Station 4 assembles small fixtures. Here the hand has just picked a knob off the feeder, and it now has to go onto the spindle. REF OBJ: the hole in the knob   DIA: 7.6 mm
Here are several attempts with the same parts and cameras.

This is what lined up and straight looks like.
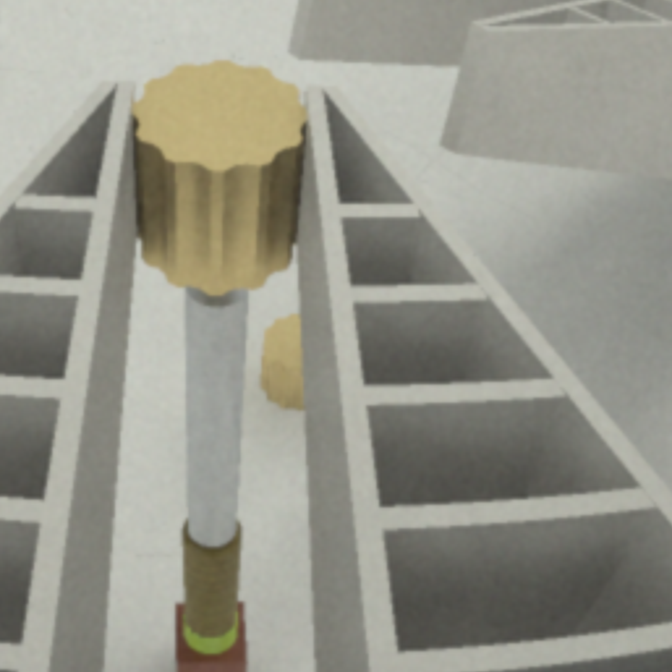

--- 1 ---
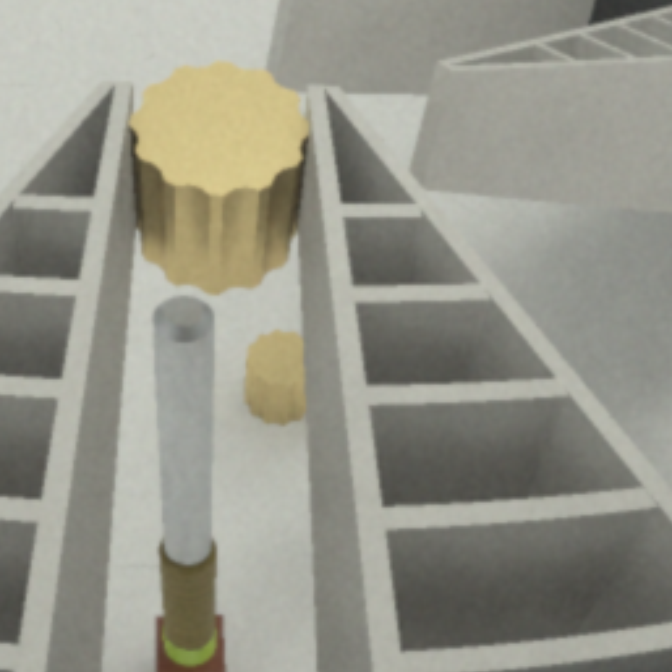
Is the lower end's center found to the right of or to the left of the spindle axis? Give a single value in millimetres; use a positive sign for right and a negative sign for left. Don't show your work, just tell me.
3.6

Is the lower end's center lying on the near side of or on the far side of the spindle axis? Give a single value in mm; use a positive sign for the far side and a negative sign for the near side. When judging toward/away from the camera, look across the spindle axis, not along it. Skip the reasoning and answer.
1.4

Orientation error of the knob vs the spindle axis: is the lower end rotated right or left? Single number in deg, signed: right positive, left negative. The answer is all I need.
0
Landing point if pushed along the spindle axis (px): (214, 302)

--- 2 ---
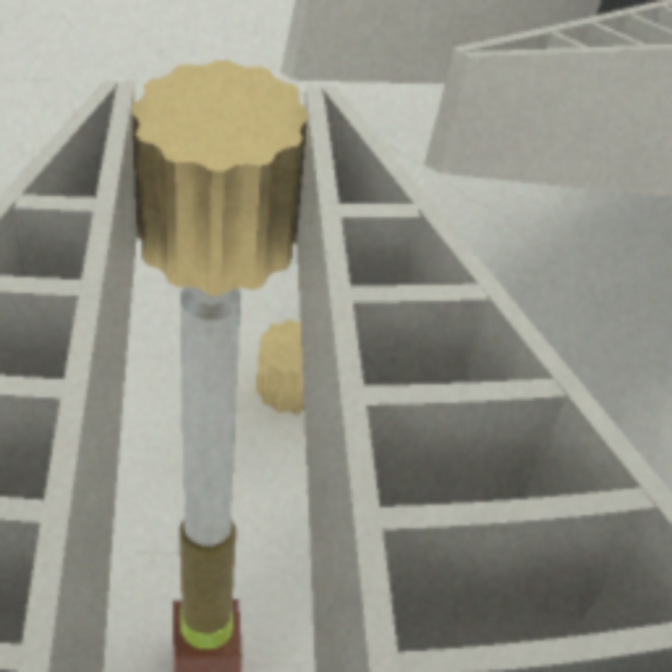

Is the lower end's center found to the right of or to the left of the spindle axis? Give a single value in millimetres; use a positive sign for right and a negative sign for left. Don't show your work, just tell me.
0.7

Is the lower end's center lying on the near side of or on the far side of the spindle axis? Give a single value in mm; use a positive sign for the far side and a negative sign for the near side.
-3.7

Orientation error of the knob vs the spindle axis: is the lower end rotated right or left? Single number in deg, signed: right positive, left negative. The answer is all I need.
0
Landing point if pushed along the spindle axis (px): (216, 313)

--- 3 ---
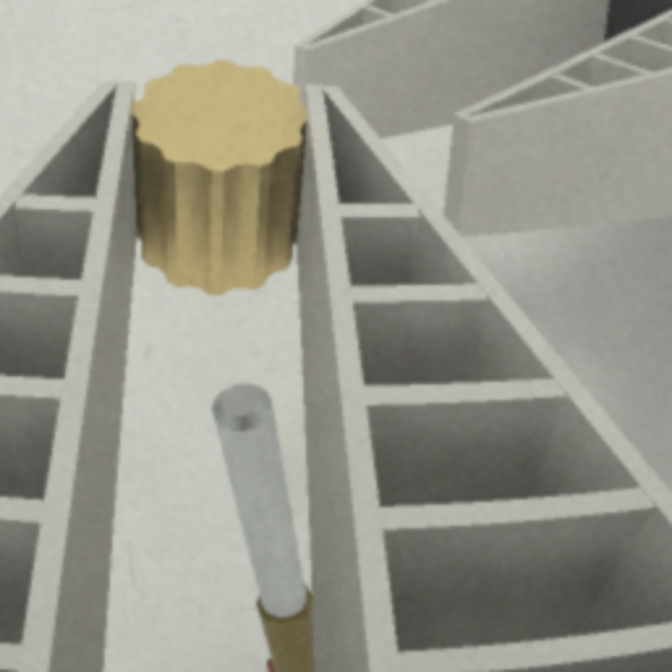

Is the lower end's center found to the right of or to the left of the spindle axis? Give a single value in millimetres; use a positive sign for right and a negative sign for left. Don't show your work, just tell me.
1.1

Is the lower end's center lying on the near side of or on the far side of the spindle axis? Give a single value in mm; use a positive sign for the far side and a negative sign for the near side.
4.6

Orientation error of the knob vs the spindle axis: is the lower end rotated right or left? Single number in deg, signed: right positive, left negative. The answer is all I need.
-8
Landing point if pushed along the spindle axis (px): (243, 369)
